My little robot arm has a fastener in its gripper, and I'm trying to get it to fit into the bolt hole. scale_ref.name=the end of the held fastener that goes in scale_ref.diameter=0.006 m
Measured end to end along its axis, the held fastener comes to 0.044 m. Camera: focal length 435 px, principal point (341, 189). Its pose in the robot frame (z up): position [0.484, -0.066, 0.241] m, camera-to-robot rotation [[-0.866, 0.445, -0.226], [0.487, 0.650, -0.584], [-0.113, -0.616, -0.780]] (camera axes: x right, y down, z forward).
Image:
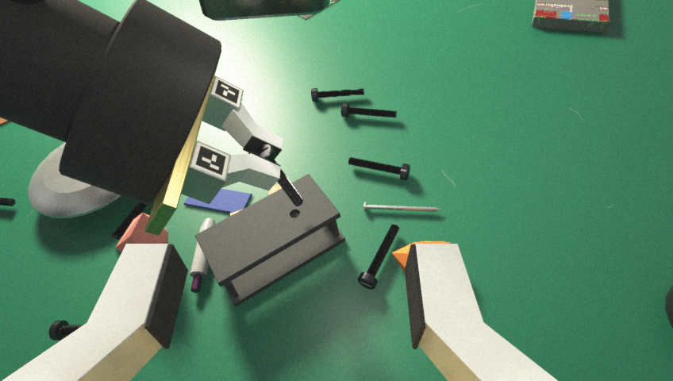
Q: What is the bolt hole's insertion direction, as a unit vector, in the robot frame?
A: [0.00, 0.00, -1.00]

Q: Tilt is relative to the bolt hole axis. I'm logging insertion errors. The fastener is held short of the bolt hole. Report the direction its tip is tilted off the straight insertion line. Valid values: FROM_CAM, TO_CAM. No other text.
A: TO_CAM

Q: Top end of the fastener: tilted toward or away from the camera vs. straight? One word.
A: away

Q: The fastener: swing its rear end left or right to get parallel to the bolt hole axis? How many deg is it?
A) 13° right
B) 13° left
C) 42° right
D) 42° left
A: A
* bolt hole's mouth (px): (294, 213)
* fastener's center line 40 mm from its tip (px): (265, 156)
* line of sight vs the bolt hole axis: 37°
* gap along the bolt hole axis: 9 mm
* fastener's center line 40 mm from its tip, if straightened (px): (284, 156)
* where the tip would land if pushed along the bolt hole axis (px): (301, 211)
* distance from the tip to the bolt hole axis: 4 mm
